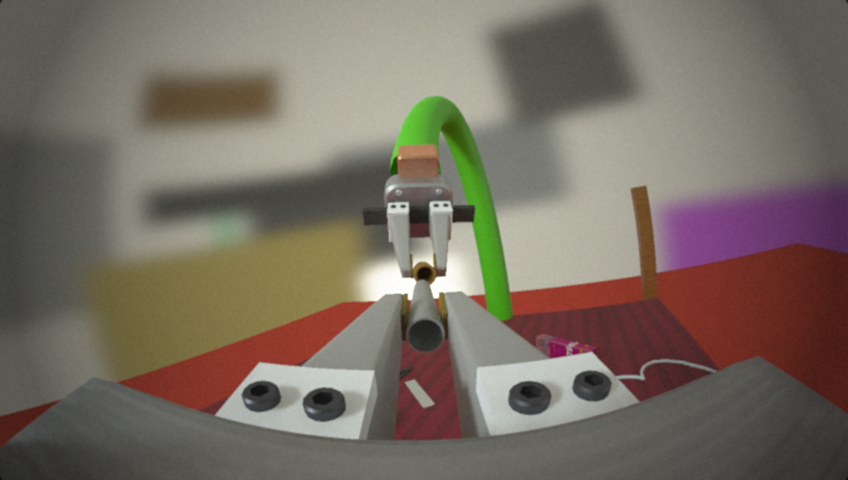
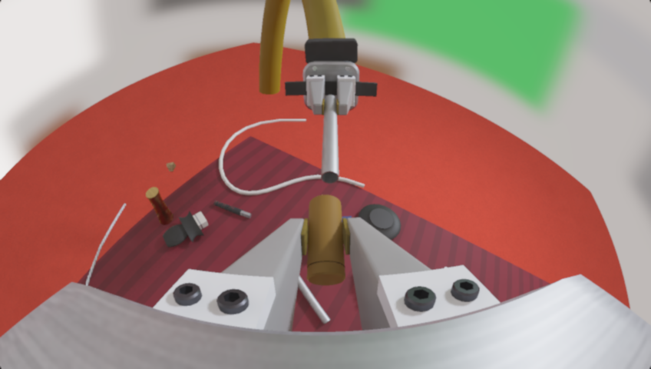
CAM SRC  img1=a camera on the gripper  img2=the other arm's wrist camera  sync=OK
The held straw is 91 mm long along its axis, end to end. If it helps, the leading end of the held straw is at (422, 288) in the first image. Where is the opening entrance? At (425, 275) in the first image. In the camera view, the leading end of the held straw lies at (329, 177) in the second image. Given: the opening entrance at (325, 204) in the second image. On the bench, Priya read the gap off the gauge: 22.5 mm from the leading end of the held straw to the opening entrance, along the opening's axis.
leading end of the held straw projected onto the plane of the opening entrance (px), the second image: (331, 211)

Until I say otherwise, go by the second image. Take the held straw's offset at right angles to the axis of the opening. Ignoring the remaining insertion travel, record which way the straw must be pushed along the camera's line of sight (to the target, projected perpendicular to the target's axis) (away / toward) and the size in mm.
Toward, 5.7 mm

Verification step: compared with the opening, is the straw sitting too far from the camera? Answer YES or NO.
YES
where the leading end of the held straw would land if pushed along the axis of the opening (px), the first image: (420, 284)
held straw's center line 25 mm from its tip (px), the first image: (422, 295)
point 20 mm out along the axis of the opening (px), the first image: (426, 278)

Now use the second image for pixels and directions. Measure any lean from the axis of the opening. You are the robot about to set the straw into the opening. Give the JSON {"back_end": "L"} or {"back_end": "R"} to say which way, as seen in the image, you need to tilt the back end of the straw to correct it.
{"back_end": "L"}

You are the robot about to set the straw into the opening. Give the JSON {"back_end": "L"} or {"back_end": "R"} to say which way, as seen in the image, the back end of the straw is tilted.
{"back_end": "R"}

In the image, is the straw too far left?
No

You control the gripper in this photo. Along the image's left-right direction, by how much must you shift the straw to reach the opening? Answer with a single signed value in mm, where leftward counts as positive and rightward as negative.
+2.7 mm
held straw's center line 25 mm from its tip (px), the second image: (330, 148)
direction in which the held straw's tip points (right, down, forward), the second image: [-0.02, 0.74, -0.67]
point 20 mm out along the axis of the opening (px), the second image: (324, 173)
